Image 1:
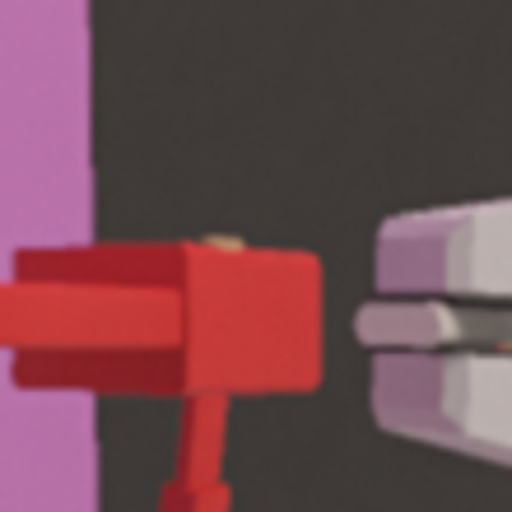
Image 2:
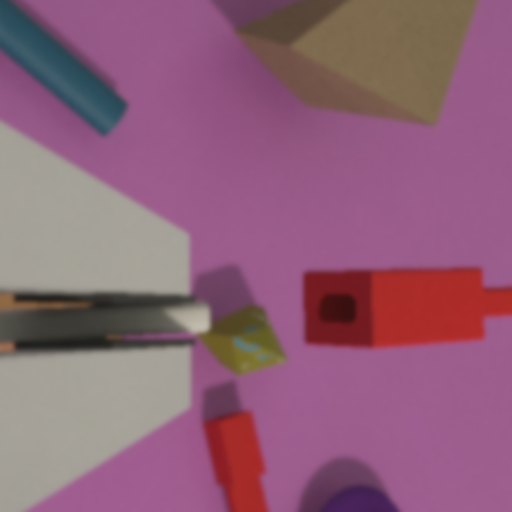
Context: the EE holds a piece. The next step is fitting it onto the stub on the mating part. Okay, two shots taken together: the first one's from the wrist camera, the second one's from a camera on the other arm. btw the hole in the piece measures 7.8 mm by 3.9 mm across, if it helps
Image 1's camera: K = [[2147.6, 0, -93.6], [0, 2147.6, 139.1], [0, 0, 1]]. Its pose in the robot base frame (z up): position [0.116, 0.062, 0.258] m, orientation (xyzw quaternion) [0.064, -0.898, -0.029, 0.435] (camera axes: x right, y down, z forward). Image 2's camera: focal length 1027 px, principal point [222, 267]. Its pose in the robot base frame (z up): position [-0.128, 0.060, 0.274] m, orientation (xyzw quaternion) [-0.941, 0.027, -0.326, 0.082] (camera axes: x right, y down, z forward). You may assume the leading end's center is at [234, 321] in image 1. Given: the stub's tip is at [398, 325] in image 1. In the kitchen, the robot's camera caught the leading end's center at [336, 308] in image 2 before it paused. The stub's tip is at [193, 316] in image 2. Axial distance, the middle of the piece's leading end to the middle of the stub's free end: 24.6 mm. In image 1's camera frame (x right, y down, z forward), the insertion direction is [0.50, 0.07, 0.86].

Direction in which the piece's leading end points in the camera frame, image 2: [-0.81, 0.01, -0.58]
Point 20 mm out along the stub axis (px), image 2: [332, 309]
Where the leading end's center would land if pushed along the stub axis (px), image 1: [338, 322]
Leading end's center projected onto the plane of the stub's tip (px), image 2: [172, 317]
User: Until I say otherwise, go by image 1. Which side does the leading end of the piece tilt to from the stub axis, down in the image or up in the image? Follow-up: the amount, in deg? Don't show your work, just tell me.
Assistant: 0°
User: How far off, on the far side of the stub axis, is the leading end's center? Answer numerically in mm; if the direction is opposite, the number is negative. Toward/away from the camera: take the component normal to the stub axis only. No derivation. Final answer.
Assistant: 5.4
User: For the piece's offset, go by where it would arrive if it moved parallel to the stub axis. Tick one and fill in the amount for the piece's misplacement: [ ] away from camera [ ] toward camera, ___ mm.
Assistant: Away from camera, 5.4 mm
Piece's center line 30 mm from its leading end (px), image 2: [485, 301]
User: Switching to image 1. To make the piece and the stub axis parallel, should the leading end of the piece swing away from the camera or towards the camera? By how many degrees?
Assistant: Away, 5°
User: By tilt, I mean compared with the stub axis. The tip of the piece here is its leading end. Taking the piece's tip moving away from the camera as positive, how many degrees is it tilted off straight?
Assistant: -5°
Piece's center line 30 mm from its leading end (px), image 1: [29, 317]
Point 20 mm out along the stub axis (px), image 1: [321, 325]
